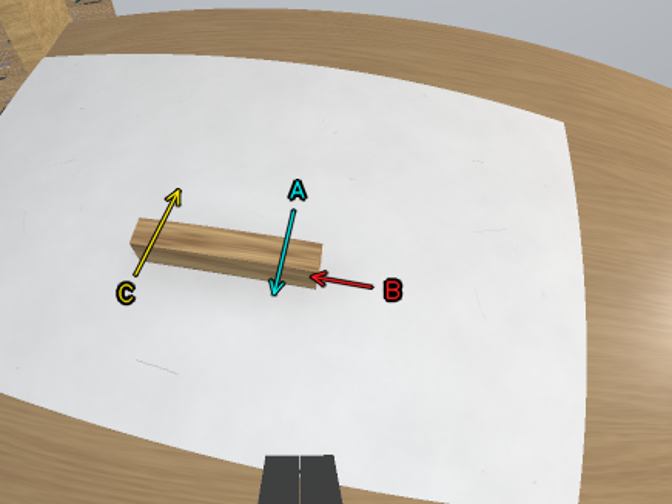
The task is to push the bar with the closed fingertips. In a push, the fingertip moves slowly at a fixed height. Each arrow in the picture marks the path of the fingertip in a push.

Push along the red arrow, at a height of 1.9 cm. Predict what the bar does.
It slides along with almost no turn.
